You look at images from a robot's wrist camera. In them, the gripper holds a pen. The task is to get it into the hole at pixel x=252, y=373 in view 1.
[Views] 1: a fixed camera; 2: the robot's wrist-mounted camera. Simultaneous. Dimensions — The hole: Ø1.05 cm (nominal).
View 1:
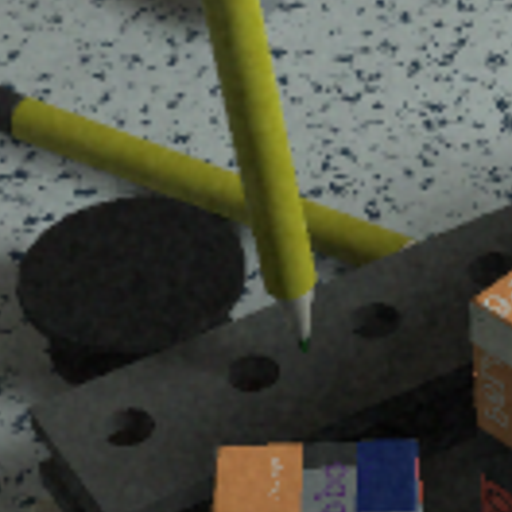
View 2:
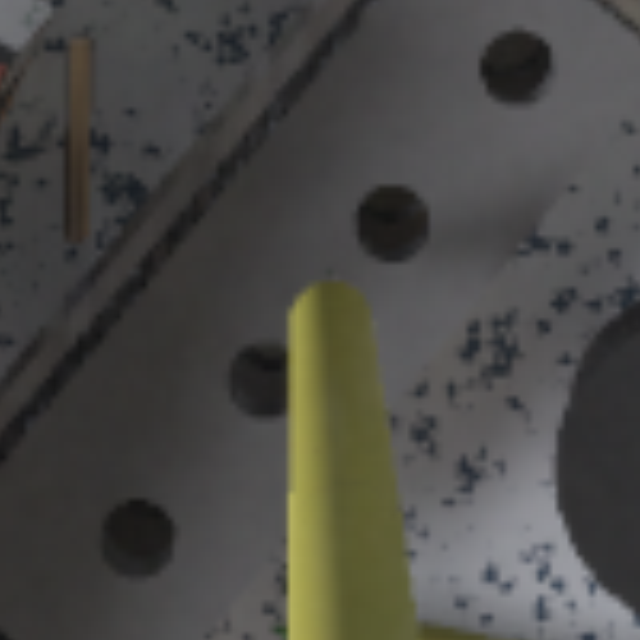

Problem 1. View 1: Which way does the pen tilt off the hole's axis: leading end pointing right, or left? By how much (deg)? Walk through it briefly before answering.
Leading end at (305, 351)
50 mm back along its center line: (265, 166)
If it were straight, that would be at (284, 152)
The difference has a component of 20.0 px left
At about 5.48 px/mm, that's 20.0 / 5.48 = 3.6 mm
Its back end leans asin(3.6 / 50) = 4° that way, so its leading end points right
=> Right, 4°

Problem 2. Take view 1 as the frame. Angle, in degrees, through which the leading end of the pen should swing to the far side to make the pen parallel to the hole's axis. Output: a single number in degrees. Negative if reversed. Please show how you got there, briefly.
Leading end at (305, 351)
50 mm back along its center line: (265, 166)
If it were straight, that would be at (284, 152)
The difference has a component of 10.8 px to the near side
At about 3.48 px/mm, that's 10.8 / 3.48 = 3.1 mm
Its back end leans asin(3.1 / 50) = 4° that way, so its leading end points to the far side
=> -4
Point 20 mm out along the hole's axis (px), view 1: (243, 296)
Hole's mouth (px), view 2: (392, 223)
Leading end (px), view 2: (328, 275)
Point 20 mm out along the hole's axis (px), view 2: (396, 280)
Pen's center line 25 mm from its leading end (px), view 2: (332, 337)
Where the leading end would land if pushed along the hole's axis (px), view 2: (328, 267)
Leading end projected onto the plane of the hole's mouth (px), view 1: (306, 362)

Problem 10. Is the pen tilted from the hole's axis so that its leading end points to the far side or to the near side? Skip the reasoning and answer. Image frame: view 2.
Far side

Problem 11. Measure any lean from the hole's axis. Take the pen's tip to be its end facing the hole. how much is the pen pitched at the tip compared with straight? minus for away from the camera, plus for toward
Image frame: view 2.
-5°

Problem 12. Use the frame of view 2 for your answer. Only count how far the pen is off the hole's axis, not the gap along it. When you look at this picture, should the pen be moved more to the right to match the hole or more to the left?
right

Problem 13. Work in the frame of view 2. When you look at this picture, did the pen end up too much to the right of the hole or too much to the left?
left
